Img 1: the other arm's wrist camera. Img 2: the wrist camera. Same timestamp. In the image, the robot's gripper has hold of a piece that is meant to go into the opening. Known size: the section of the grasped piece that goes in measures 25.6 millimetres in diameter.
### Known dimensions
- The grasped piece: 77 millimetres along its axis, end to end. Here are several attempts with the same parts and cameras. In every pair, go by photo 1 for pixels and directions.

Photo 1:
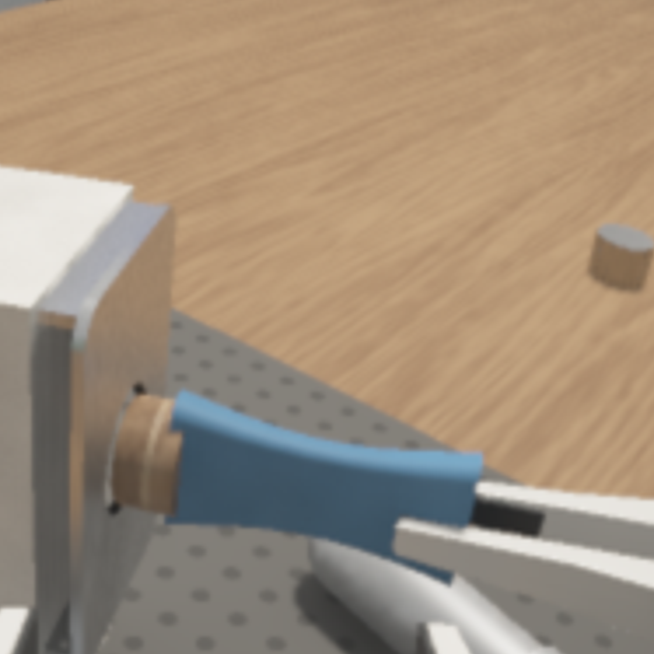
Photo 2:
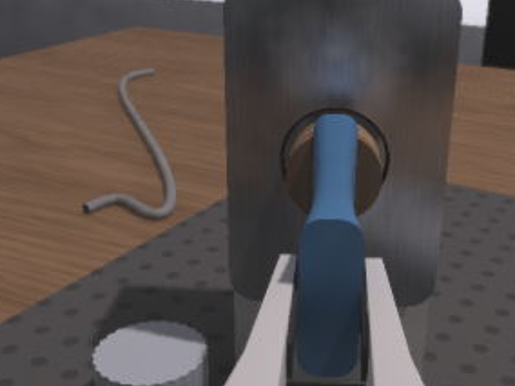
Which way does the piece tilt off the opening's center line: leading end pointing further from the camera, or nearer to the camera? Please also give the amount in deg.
0°
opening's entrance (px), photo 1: [127, 449]

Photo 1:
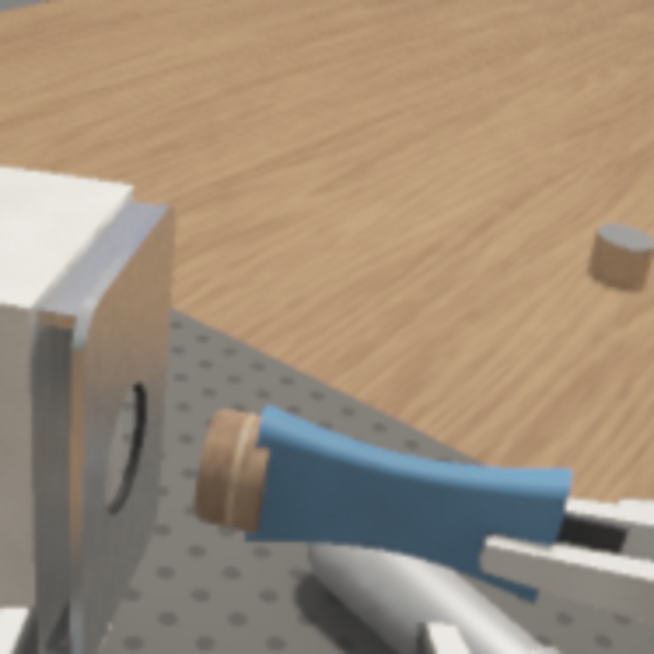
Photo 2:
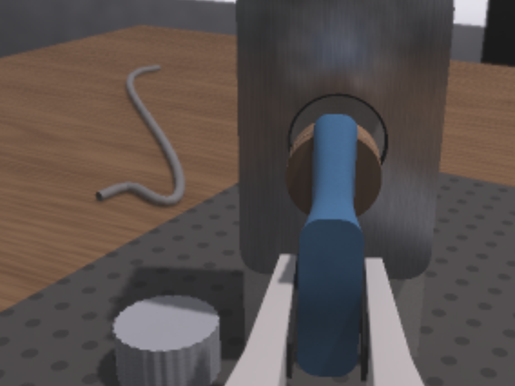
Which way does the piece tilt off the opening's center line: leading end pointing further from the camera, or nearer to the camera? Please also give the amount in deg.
0°
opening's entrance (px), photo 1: [127, 449]

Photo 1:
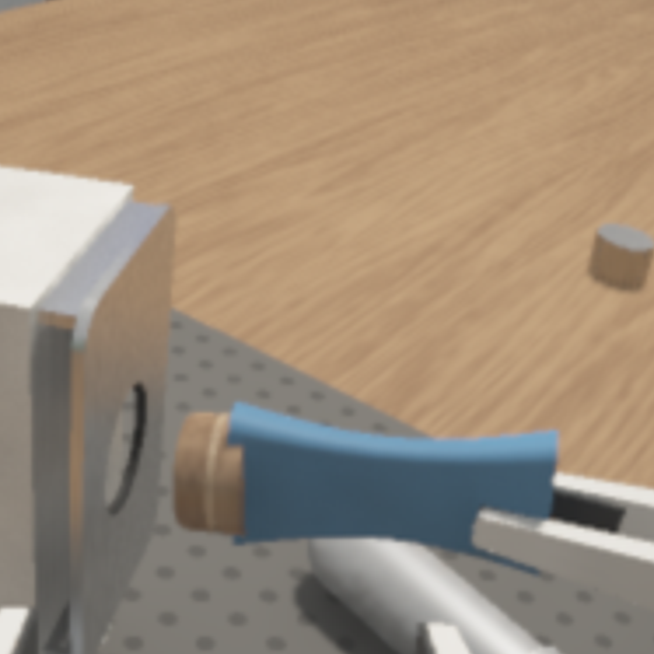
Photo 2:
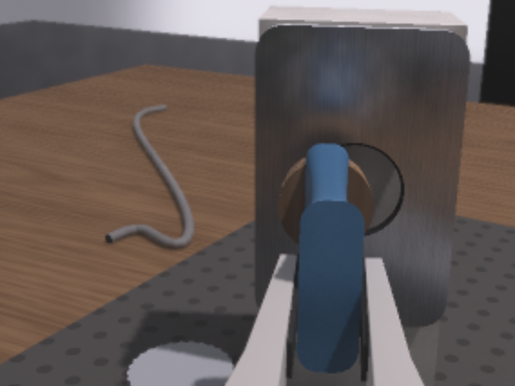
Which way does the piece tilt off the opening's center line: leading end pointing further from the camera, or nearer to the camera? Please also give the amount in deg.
further, 3°
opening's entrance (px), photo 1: [127, 449]

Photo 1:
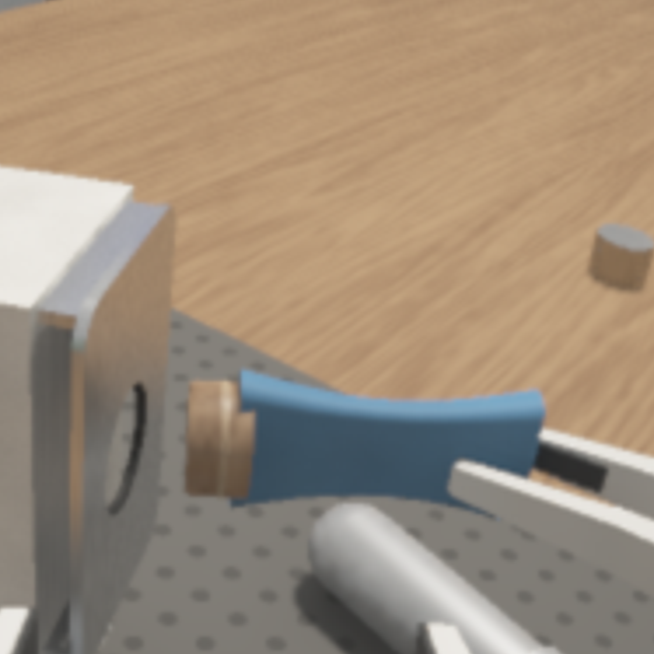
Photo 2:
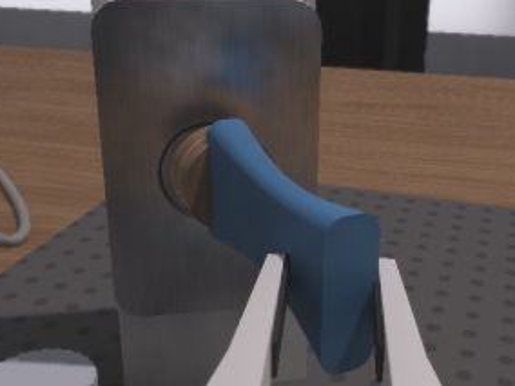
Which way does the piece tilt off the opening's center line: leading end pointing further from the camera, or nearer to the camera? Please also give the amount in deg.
nearer, 12°
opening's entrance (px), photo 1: [127, 449]
